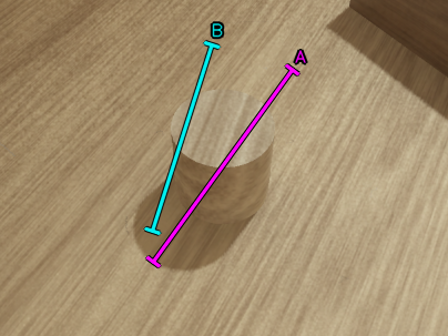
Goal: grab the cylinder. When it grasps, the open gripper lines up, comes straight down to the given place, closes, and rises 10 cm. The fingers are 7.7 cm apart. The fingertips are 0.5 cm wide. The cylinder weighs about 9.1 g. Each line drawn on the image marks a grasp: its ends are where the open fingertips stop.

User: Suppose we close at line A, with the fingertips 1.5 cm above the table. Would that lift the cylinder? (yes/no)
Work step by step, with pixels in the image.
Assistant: Open fingertips: [153, 261] and [292, 69]
Way in: clear.
The fingers overlap it by 1.0 cm from their tips.
Width at the pads: 2.6 cm
Once gripped, the pads press on it head-on.
Weight: about 9.1 g
Center of mass: [222, 156], 0.3 cm horizontally from the middle of where it's gripped
The pads can hold that.
Answer: yes
